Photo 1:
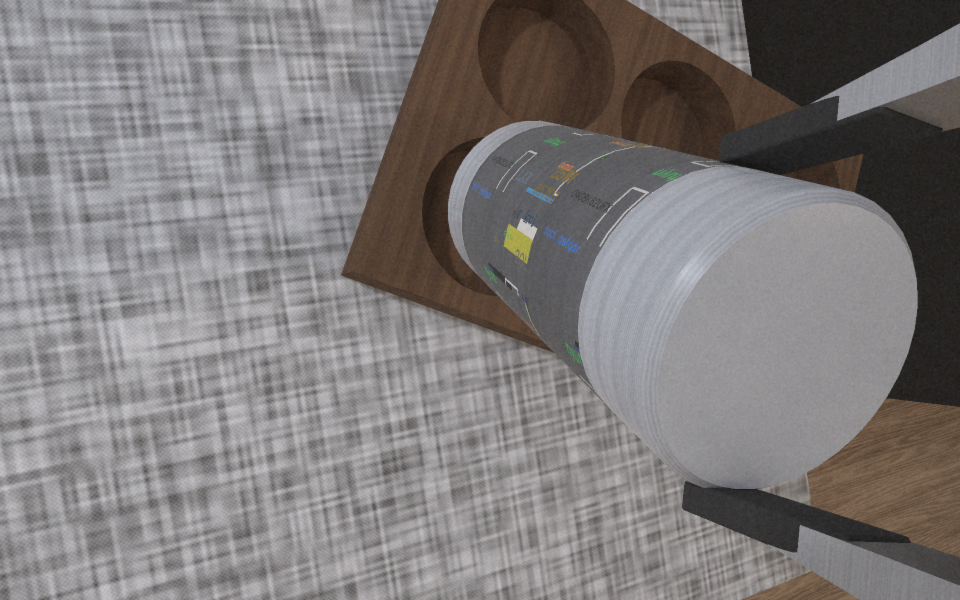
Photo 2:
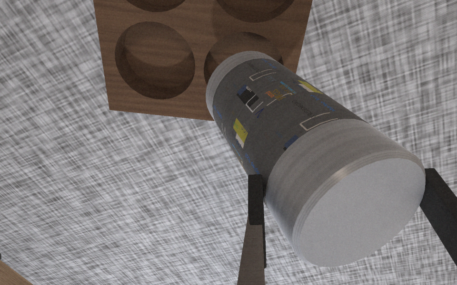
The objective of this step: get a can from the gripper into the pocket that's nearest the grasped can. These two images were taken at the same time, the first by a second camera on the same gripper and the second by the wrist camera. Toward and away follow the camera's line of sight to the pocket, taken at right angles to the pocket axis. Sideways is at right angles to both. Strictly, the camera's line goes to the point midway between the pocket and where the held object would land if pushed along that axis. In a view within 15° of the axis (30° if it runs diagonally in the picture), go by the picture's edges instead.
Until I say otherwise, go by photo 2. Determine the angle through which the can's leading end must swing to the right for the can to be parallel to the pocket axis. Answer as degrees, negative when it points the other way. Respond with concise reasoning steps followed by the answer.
Leading end at (244, 91)
50 mm back along its center line: (276, 125)
If it were straight, that would be at (243, 130)
The difference has a component of 33.0 px to the right
At about 1.83 px/mm, that's 33.0 / 1.83 = 18.0 mm
Its tail end leans asin(18.0 / 50) = 21° that way, so its leading end points to the left
=> 21

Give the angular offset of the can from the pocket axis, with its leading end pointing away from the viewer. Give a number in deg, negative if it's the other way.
3

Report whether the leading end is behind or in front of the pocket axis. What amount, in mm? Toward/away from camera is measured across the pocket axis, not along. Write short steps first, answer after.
Photo 2: leading end at (244, 91), pocket at (243, 72)
Photo 1: leading end at (526, 206), pocket at (498, 216)
Let g be the gap along the axis, d the offset away from photo 2's camera, and s the offset to the right in photo 2
s ≈ 1.3 mm
In photo 2 it looks 12.3 mm out along the axis: 0.38 g + 0.93 d - 0.01 s = 12.3
In photo 1 it looks 10.0 mm out along the axis: 0.42 g - 0.74 d - 0.53 s = 10.0
Solving: g = 28.4 mm, d = 1.7 mm
=> 1.7 mm behind

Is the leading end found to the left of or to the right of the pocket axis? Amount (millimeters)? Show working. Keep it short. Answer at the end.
Leading end at (244, 91), pocket at (243, 72)
Gap along the axis ≈ 28.4 mm
Pushed straight in, it lands at (245, 75)
Its miss has a component of 1.7 px to the right
Scale that way ≈ 1.33 px/mm
Offset = 1.7 / 1.33 = 1.3 mm
=> 1.3 mm right
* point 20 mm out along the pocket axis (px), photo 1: (521, 207)
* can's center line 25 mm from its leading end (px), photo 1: (557, 223)
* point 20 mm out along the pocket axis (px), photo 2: (243, 83)
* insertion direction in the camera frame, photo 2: [0.05, -0.57, 0.82]
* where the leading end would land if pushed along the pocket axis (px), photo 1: (494, 218)
